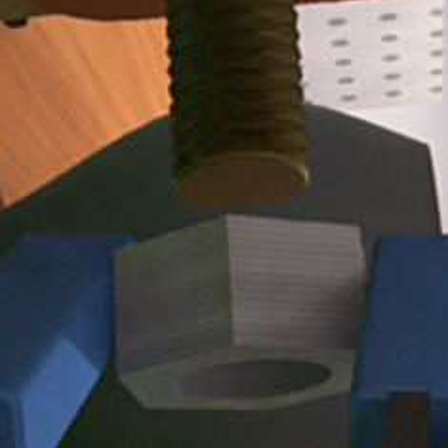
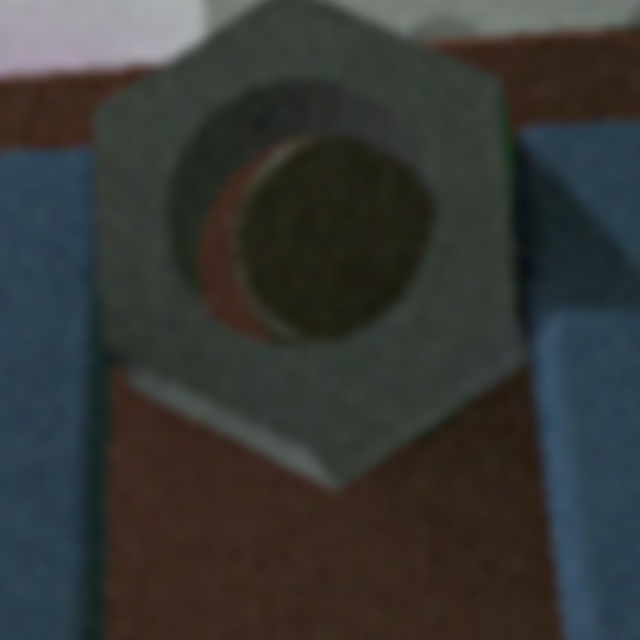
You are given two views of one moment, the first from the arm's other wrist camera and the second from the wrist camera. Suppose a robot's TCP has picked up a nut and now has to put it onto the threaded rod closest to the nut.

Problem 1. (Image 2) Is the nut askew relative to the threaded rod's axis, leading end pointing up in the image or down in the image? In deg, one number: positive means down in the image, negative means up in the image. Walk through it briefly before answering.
Leading end at (325, 260)
10 mm back along its center line: (300, 211)
If it were straight, that would be at (300, 211)
The difference has a component of 0.0 px down in the image
At about 21.23 px/mm, that's 0.0 / 21.23 = 0.0 mm
Its tail end leans asin(0.0 / 10) = 0° that way
Answer: 0

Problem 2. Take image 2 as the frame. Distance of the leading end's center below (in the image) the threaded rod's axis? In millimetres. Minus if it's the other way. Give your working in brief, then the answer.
Leading end at (325, 260), threaded rod at (343, 238)
Gap along the axis ≈ 7.6 mm
Pushed straight on, it lands at (342, 294)
Its miss has a component of 56.4 px down in the image
Scale that way ≈ 19.37 px/mm
Offset = 56.4 / 19.37 = 2.9 mm
Answer: 2.9
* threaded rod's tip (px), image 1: (242, 185)
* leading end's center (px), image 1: (245, 258)
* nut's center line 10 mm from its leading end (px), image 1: (252, 377)
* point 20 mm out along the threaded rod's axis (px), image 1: (256, 415)
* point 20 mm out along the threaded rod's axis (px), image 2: (294, 136)
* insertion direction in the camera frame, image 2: [0.14, 0.40, 0.90]
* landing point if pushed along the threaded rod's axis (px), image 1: (240, 172)
